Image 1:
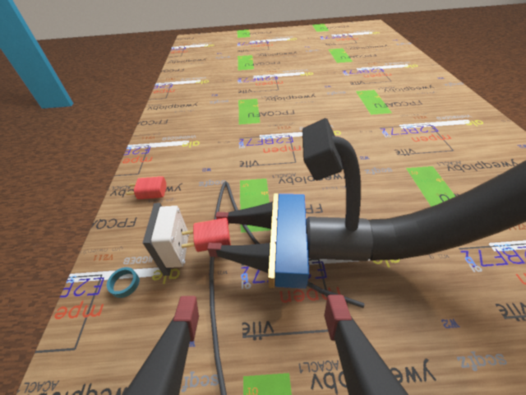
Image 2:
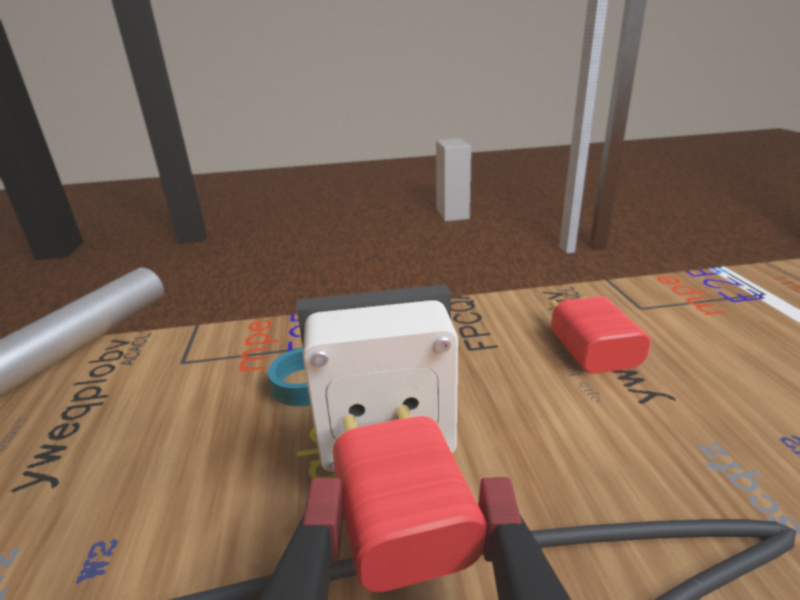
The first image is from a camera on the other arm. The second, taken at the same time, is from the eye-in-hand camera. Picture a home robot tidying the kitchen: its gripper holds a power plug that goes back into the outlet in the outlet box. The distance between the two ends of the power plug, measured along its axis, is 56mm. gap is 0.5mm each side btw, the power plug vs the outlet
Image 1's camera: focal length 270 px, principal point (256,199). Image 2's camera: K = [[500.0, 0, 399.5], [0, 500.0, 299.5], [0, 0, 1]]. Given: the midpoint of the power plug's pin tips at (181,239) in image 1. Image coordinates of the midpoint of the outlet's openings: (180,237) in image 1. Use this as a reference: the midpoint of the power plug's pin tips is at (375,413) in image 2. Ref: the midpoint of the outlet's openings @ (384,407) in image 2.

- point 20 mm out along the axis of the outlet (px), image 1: (197,236)
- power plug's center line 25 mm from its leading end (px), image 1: (202,236)
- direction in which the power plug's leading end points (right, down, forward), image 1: [-0.98, 0.16, -0.08]
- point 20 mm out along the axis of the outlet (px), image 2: (390,448)
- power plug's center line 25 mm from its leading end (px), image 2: (393,466)
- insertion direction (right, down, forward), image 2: [-0.13, -0.47, 0.87]
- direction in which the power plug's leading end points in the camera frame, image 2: [-0.26, -0.45, 0.85]
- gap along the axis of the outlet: 2 mm
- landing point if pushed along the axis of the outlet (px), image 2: (375,410)
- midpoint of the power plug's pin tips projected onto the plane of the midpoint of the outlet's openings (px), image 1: (180,240)

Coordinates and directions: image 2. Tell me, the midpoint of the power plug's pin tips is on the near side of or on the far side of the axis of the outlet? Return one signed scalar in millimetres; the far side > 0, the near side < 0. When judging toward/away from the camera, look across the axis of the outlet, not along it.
1

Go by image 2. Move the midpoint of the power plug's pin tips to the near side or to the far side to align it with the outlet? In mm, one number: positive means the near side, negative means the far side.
1

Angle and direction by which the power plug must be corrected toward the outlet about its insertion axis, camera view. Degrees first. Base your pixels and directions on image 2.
3° counterclockwise

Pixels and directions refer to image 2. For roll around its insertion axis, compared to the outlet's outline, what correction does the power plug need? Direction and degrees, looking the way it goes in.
Counterclockwise 3°

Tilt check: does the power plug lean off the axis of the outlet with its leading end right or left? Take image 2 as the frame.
left

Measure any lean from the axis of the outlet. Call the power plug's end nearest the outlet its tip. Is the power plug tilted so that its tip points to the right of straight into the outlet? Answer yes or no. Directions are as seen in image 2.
no
